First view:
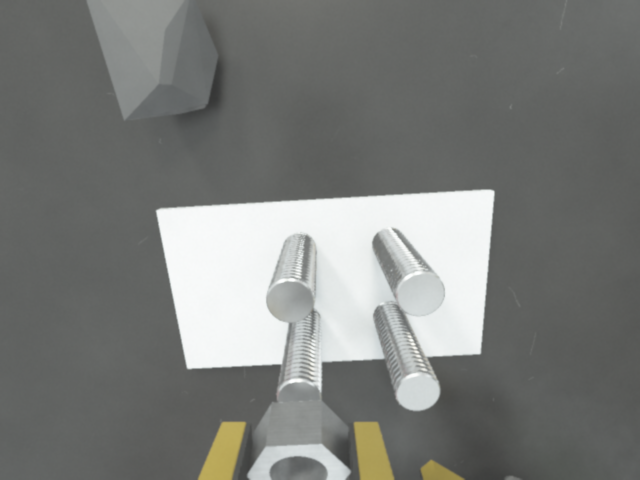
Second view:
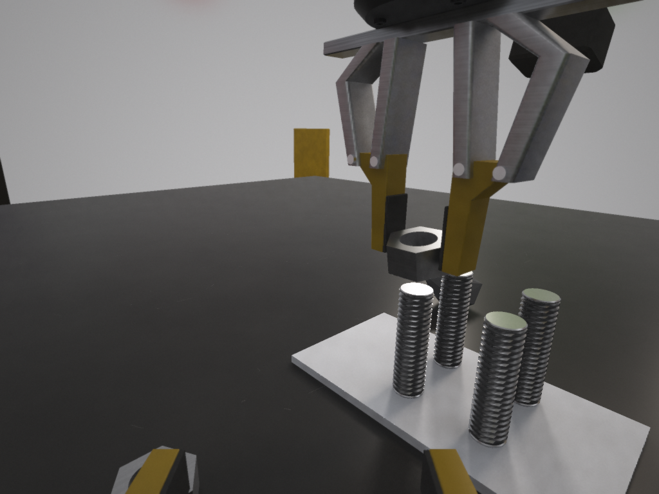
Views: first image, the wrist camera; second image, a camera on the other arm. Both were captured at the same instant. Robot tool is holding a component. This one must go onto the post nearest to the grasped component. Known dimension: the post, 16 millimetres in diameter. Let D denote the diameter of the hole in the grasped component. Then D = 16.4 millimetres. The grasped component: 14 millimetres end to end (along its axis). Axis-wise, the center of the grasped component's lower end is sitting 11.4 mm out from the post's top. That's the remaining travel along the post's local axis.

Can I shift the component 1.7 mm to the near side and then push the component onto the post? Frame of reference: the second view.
Not yet. That move goes the wrong way. Tilt the component's tail end 6° right and 8° to the far side, pivoting on its leading end. Shift the component 1.7 mm to the far side. Then slide it straight on.
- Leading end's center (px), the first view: [301, 428]
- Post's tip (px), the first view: [299, 399]
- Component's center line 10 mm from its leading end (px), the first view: [299, 460]
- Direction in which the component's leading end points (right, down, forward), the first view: [0.00, -0.46, 0.89]
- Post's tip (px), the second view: [416, 288]
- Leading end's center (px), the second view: [419, 266]
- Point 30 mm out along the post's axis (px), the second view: [422, 225]
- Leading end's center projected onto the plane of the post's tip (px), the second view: [417, 290]
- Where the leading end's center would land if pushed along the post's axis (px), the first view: [302, 401]
